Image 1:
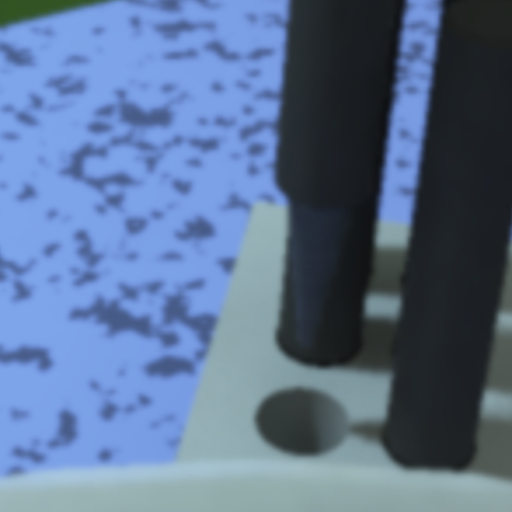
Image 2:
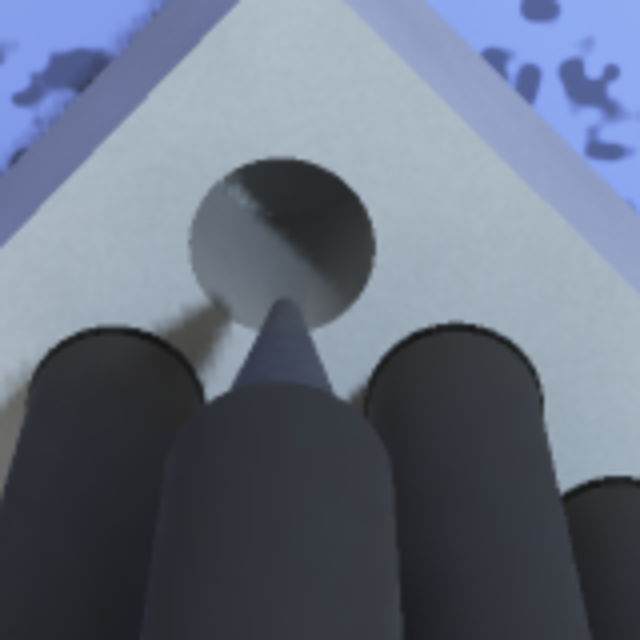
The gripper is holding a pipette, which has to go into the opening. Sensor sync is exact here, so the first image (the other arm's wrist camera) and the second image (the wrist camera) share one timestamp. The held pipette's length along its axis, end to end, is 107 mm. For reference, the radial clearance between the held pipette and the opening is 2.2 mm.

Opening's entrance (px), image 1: (302, 420)
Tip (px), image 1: (306, 344)
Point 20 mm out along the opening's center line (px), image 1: (313, 323)
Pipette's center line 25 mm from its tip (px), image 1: (319, 213)
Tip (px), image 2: (285, 311)
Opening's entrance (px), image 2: (282, 248)
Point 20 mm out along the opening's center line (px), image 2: (277, 339)
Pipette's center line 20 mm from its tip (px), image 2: (281, 417)
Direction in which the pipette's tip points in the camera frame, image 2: [-0.01, -0.47, 0.88]
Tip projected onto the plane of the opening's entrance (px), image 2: (288, 242)
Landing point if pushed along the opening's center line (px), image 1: (298, 420)
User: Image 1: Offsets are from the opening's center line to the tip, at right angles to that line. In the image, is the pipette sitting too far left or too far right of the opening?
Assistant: Left
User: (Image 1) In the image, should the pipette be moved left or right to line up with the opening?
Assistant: Right
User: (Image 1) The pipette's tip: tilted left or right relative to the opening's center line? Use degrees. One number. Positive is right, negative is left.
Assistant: 0
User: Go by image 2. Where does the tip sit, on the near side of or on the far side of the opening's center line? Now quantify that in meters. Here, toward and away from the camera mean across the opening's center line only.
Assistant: 0.0006 m to the near side
